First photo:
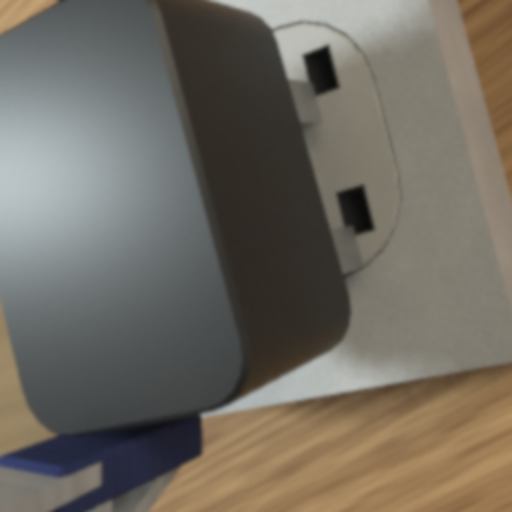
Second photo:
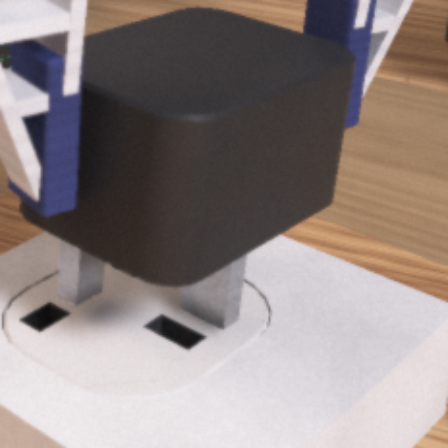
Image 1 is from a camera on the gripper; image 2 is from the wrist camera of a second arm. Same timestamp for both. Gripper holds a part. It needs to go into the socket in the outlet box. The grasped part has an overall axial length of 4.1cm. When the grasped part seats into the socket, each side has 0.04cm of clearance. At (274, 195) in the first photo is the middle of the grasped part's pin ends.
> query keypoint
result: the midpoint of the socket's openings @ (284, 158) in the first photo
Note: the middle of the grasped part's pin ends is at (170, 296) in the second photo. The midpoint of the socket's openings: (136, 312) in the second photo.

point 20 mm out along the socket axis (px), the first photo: (211, 149)
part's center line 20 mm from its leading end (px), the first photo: (198, 203)
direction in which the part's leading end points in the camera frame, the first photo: [0.46, -0.05, 0.89]
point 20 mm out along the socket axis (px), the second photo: (140, 198)
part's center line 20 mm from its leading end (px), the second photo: (183, 182)
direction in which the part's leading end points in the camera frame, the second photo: [-0.06, 0.95, 0.32]
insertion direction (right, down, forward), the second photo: [0.01, 0.94, 0.33]
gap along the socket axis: 1.4 mm
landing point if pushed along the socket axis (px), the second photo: (169, 304)
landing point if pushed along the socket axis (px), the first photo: (279, 195)
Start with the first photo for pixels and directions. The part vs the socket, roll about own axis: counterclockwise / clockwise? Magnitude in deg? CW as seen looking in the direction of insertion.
counterclockwise, 0.9 degrees
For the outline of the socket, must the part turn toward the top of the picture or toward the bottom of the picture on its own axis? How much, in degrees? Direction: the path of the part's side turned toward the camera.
down, 0.9 degrees
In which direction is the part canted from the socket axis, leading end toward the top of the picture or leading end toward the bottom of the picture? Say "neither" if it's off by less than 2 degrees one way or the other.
up
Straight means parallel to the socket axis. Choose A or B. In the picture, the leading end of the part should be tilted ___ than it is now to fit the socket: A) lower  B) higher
A
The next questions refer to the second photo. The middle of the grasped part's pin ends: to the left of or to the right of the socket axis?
right
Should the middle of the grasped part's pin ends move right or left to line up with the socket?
left
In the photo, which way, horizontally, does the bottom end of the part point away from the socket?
Left
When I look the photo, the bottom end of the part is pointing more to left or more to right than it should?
left
